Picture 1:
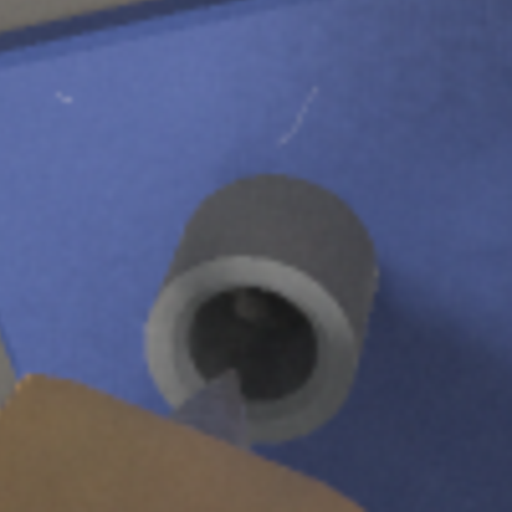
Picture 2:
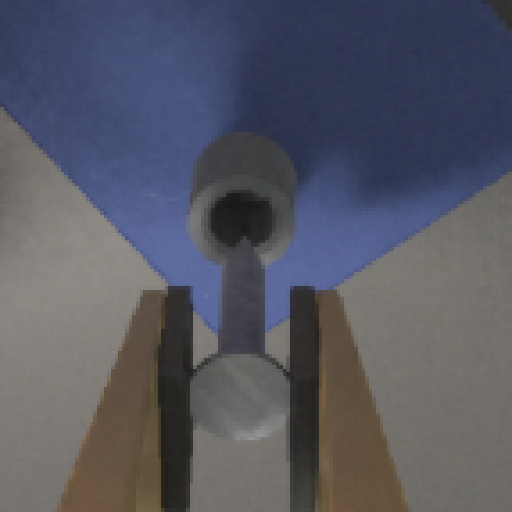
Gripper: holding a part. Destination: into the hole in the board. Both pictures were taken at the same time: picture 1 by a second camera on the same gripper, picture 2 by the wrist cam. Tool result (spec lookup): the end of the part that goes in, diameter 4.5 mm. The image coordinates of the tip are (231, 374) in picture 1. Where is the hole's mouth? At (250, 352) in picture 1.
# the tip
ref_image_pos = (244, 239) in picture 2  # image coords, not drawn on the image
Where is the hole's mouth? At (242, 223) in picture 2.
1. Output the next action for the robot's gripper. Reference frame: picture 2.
It's lined up and straight, so push it straight in.
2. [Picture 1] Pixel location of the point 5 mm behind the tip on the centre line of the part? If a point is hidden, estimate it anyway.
(213, 420)
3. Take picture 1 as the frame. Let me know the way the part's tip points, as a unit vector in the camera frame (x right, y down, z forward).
[0.10, -0.48, 0.87]
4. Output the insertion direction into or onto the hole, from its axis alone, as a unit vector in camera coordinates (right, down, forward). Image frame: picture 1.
[0.07, -0.49, 0.87]
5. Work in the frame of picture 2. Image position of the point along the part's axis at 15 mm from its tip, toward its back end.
(242, 317)
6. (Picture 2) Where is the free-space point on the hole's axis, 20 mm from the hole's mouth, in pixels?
(239, 323)
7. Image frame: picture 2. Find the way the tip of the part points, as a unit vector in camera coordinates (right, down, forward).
[0.02, -0.50, 0.86]
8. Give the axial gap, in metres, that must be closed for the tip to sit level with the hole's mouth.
0.0024 m
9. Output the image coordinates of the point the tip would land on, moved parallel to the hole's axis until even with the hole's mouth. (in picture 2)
(245, 228)
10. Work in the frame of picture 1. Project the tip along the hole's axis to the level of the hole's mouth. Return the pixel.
(239, 352)
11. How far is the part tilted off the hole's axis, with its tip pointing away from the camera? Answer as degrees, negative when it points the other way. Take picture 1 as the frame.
0
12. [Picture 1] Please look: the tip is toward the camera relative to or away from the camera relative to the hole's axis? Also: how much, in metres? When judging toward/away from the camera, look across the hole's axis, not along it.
Away, 0.0003 m
